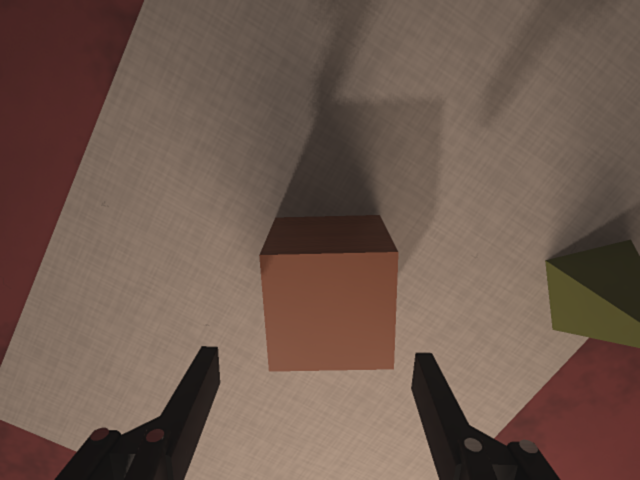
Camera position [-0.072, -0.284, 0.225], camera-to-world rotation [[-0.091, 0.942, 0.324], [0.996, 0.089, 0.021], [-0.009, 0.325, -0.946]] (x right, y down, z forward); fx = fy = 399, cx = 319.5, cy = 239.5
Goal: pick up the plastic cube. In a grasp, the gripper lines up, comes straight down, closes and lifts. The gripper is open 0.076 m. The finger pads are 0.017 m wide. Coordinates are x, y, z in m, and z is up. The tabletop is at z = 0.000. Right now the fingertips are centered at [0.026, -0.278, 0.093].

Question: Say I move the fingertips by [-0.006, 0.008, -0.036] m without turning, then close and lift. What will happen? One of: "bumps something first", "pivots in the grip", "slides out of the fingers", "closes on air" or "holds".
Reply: holds
